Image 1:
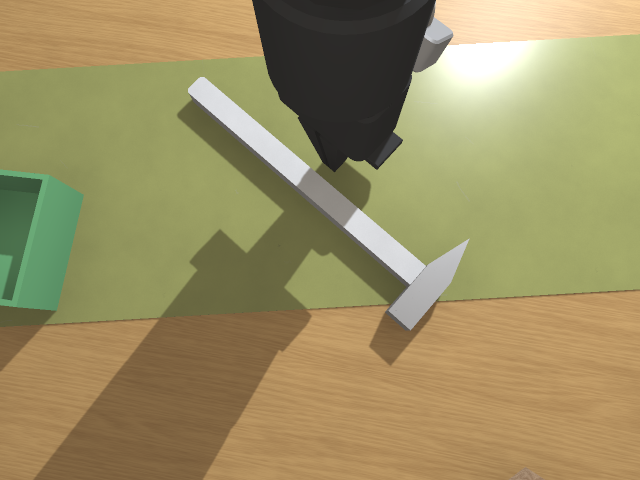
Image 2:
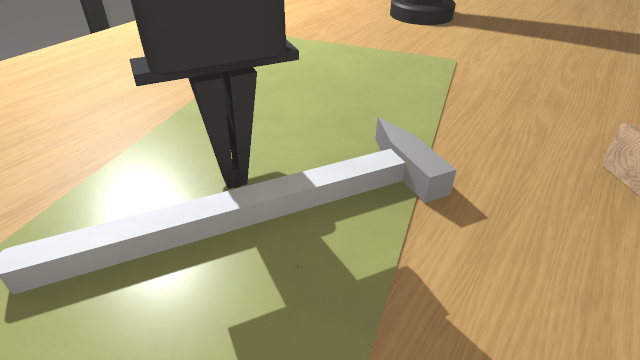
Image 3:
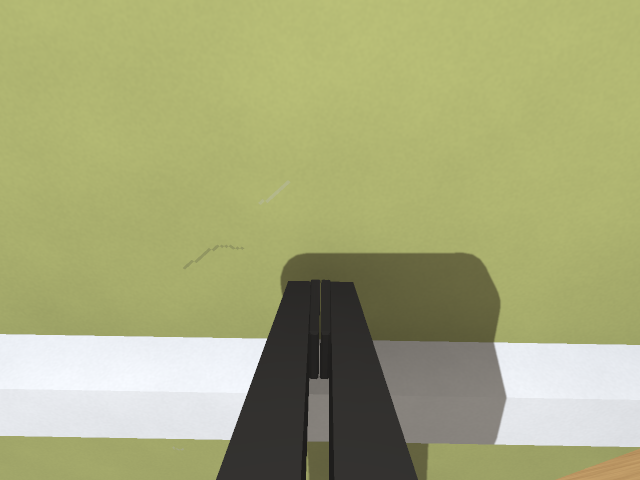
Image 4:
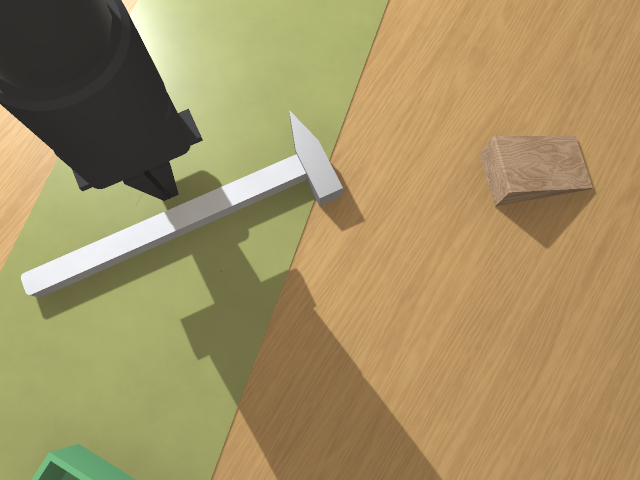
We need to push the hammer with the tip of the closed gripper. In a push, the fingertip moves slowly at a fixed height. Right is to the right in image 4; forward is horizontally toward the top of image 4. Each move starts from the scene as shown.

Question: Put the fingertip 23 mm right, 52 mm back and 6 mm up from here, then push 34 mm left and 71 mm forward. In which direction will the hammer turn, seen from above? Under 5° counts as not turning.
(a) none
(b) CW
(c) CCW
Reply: b

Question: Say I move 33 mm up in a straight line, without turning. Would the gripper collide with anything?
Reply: No

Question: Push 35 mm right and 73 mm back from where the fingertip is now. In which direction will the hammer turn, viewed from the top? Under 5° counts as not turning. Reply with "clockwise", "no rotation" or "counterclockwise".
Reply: counterclockwise

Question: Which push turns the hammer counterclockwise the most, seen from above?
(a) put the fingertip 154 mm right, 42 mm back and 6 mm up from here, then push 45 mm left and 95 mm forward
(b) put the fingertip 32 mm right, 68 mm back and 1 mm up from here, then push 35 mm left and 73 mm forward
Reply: (a)

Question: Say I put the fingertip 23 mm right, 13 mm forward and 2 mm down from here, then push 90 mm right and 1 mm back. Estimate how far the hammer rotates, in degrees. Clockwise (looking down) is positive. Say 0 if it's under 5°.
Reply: -20

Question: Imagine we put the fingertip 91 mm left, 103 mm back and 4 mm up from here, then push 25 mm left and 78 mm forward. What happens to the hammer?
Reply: It slides, and turns clockwise by about 20° (seen from above).

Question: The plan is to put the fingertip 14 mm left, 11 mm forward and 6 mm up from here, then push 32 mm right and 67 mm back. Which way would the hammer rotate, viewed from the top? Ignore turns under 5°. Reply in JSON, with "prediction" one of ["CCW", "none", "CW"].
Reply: {"prediction": "CCW"}

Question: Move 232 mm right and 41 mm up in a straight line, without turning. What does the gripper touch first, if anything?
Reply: The hammer

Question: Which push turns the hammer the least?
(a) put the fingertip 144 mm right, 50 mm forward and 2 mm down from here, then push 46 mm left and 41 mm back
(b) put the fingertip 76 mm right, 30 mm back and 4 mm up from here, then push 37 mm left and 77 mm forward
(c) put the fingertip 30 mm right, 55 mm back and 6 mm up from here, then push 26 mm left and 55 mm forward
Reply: (a)

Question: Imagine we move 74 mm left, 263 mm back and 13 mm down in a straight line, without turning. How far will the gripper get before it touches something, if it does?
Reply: About 15 mm

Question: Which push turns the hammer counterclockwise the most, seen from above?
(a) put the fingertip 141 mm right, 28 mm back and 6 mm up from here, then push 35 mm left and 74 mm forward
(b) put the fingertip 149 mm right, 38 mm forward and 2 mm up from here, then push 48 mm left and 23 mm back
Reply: (a)
